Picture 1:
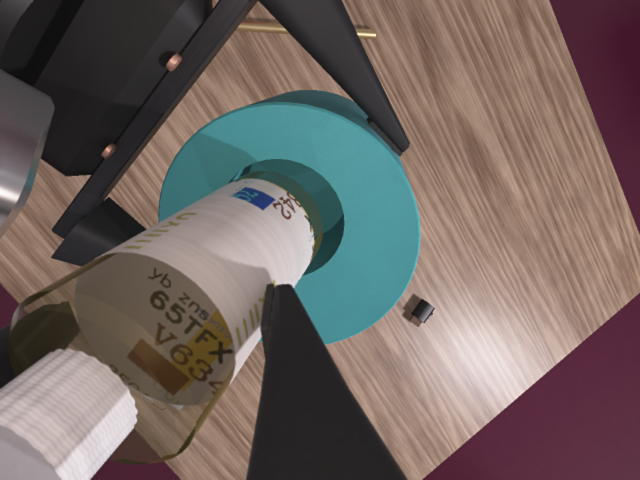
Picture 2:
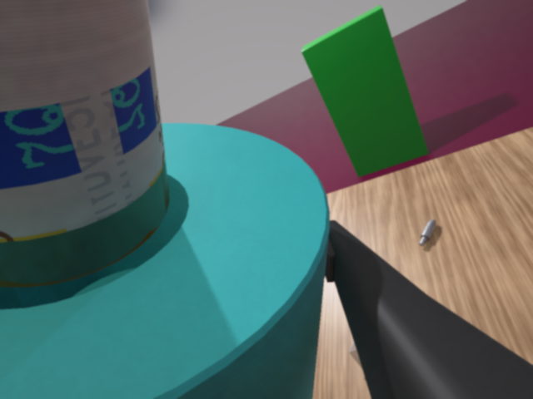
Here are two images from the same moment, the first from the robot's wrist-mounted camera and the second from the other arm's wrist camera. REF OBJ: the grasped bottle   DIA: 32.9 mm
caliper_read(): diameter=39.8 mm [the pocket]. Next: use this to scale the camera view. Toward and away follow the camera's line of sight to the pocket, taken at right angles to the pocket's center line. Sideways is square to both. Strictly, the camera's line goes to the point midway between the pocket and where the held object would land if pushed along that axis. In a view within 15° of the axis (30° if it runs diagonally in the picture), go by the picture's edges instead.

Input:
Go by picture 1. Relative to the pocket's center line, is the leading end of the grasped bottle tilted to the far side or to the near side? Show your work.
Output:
If it were straight, the grasped bottle would be seen about 25° from end-on
It's seen about 31° from end-on
Its rear end leans 31 - 25 = 6° to the far side, so its leading end points to the near side
Final answer: Near side
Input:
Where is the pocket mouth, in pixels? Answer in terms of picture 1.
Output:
(280, 222)
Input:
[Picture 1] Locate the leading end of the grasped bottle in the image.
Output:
(272, 222)
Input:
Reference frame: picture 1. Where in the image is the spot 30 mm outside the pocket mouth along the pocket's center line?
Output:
(257, 266)
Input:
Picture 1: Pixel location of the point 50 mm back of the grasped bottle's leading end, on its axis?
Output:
(175, 313)
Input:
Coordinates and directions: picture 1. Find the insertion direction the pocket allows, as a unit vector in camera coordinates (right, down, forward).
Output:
[0.10, -0.40, 0.91]
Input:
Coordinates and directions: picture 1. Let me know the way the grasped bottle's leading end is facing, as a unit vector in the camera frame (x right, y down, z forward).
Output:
[0.27, -0.40, 0.88]
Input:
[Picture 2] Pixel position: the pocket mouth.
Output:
(77, 217)
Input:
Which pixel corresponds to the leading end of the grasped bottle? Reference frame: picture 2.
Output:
(70, 212)
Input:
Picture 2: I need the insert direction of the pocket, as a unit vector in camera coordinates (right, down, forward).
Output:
[0.03, 0.83, 0.55]
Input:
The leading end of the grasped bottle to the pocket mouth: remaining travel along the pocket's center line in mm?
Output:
2.7 mm
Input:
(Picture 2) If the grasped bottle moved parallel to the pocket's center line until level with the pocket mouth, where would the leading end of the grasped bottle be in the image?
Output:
(76, 224)
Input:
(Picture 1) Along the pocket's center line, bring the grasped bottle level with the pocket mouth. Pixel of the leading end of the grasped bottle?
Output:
(274, 219)
